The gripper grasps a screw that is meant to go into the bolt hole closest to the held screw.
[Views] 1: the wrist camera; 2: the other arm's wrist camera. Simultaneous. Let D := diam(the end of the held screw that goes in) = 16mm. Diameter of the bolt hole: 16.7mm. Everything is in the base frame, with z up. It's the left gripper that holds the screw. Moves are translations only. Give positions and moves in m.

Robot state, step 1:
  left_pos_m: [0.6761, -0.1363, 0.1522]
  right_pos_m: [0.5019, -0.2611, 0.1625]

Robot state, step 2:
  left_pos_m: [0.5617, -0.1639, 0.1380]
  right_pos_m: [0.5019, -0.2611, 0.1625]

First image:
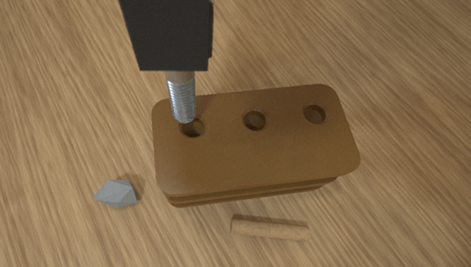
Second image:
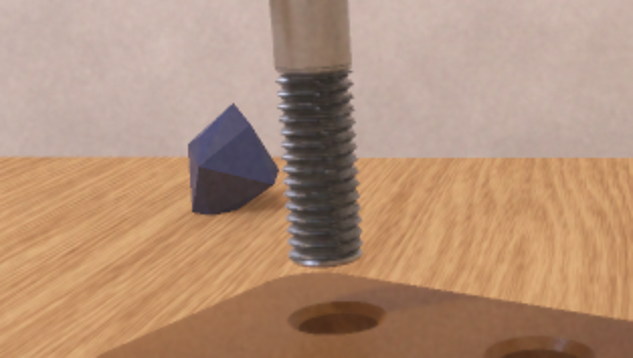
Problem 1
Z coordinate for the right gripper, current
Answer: 0.1625
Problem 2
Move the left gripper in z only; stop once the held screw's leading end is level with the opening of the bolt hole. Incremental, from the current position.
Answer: [0.0000, 0.0000, -0.0112]
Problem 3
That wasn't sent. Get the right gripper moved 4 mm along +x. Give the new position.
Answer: [0.5059, -0.2611, 0.1625]
